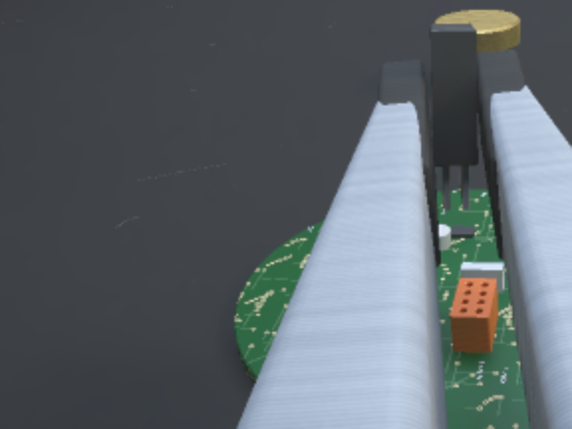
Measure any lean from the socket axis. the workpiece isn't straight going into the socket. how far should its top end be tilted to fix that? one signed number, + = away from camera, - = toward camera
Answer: -11°

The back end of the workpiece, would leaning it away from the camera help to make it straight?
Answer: No

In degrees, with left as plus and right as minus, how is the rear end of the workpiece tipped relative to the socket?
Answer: -2°

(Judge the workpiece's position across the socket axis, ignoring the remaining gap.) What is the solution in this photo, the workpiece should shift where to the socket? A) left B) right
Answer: B

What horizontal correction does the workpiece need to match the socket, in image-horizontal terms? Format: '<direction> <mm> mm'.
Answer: right 2 mm

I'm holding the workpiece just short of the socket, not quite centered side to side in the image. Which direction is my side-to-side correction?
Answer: Rightward.

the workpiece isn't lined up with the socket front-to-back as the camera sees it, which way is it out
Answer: forward, toward the camera

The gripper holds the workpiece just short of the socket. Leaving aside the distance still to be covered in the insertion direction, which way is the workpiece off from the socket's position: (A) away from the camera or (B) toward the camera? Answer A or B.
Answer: B
